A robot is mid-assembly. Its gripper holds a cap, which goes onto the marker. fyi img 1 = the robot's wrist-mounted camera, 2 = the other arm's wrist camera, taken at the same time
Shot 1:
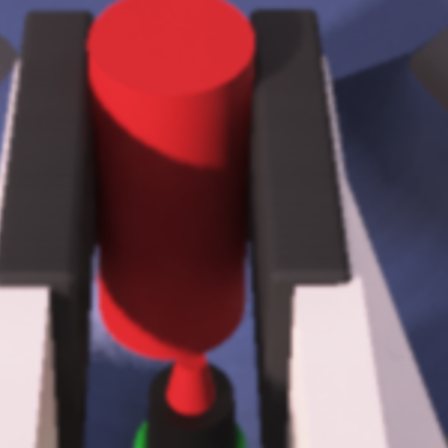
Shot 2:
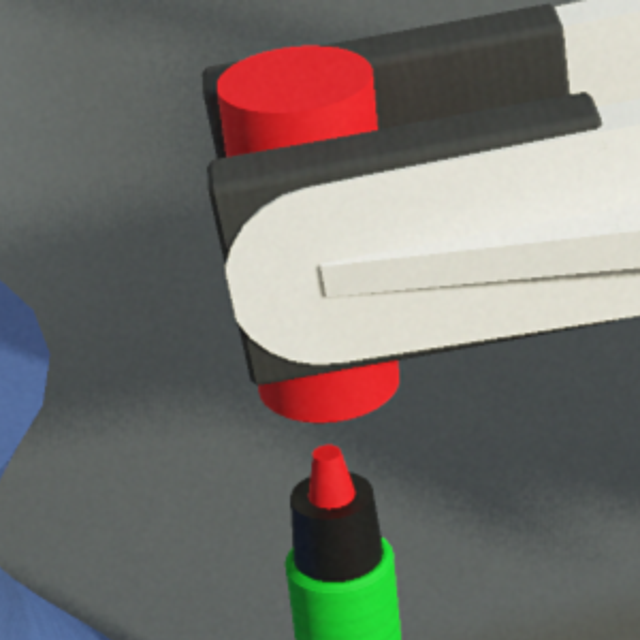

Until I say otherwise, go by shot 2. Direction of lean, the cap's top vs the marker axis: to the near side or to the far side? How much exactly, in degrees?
0 degrees
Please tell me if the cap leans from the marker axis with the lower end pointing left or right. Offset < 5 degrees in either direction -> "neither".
neither
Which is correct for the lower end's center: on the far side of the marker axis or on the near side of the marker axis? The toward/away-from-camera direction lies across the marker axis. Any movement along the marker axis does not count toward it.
near side
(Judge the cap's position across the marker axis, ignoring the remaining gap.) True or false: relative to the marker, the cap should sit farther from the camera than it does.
True
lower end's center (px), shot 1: (172, 303)
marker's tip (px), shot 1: (191, 359)
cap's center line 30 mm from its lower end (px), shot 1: (171, 54)
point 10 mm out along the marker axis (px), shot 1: (192, 287)
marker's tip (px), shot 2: (326, 453)
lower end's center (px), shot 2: (329, 385)
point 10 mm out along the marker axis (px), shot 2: (316, 367)
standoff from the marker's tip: 0.89 cm
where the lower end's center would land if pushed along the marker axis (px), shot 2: (337, 462)
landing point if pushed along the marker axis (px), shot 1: (172, 367)
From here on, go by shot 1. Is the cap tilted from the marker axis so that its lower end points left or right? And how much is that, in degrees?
0 degrees
